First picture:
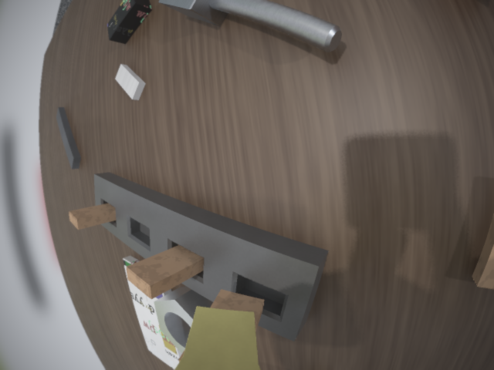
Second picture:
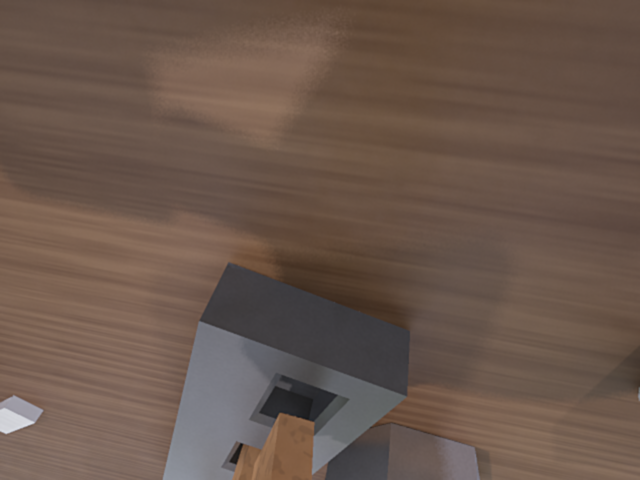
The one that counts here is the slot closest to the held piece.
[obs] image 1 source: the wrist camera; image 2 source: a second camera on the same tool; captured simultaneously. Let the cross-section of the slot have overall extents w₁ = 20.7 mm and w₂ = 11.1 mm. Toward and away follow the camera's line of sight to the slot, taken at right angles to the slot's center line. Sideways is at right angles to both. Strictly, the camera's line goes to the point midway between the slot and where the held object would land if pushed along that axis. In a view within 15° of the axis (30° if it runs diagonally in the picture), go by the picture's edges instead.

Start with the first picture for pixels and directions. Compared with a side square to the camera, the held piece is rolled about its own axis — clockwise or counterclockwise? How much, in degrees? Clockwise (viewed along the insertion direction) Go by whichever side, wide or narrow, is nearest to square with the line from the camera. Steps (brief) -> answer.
Across its leading end, its midline runs from (222, 294) to (261, 304)
Square to the camera, that would run from (223, 292) to (261, 307)
So it's rolled about 12° counterclockwise
Answer: Counterclockwise, 12 degrees

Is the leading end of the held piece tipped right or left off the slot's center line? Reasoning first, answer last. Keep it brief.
Leading end at (242, 299)
10 mm back along its center line: (233, 318)
If it were straight, that would be at (226, 313)
The difference has a component of 8.4 px right
At about 2.9 px/mm, that's 8.4 / 2.9 = 2.9 mm
Its rear end leans asin(2.9 / 10) = 17° that way, so its leading end points left
Answer: Left
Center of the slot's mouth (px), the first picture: (256, 297)
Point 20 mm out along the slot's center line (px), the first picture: (225, 326)
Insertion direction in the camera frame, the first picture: [0.53, -0.13, 0.84]
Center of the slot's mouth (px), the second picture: (294, 410)
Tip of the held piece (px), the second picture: (283, 441)
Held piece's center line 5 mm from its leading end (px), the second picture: (280, 465)
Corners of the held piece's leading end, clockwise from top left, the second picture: (282, 412), (310, 420), (284, 466), (258, 460)
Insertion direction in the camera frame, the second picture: [0.19, -0.68, 0.71]
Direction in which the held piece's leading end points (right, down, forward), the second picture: [0.03, -0.48, 0.88]
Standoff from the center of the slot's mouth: 4.9 mm
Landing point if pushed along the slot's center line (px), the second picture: (289, 416)
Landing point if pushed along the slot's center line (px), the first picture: (249, 293)

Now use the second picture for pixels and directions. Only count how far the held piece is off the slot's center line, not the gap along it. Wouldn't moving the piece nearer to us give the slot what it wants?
Yes

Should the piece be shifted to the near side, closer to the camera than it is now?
Yes

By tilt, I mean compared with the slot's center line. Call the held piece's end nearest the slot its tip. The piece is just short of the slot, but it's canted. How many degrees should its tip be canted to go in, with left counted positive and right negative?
-7°

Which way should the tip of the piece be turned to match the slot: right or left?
Right
